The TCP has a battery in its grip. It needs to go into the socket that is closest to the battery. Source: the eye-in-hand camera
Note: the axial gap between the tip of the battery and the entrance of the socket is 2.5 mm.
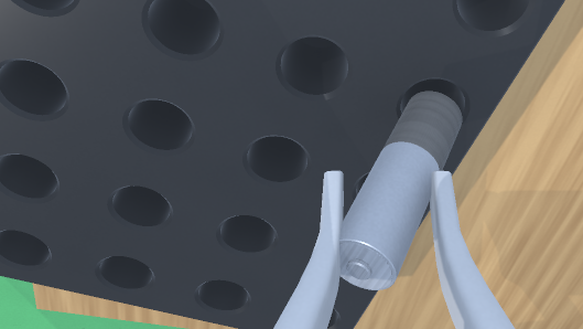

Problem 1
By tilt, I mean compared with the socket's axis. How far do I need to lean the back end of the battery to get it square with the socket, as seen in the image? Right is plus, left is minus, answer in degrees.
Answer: 21°
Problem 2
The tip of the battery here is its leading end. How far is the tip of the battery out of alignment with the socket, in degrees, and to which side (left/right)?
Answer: 21 degrees, right
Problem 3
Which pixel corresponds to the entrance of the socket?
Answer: (433, 108)
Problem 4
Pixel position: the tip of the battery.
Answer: (434, 114)
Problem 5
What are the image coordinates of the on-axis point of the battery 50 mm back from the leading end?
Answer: (360, 266)
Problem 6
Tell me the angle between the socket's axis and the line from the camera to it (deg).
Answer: 36°
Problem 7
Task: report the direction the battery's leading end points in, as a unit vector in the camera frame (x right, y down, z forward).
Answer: [0.36, -0.61, 0.70]
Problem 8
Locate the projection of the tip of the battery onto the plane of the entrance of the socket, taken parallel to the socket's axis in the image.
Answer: (433, 108)
